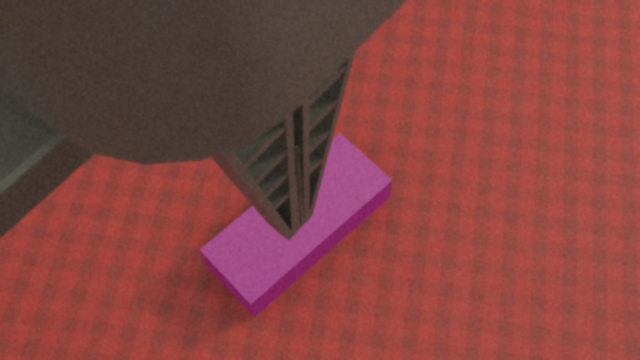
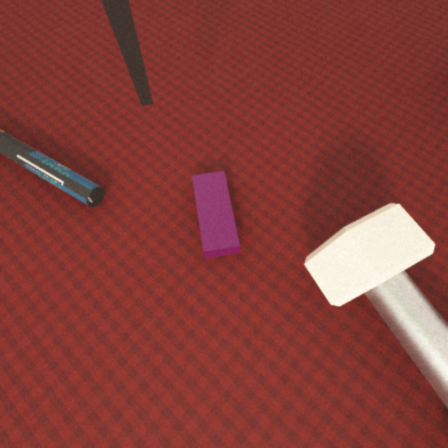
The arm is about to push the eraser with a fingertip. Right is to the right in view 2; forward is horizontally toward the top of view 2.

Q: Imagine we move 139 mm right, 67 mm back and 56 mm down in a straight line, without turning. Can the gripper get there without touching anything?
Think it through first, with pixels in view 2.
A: Path of the gripper's tip: (146, 99) to (409, 268)
Height above the table: 88 mm to 32 mm
After 115 mm, a finger hits the dumbbell at (350, 224).
Answer: No
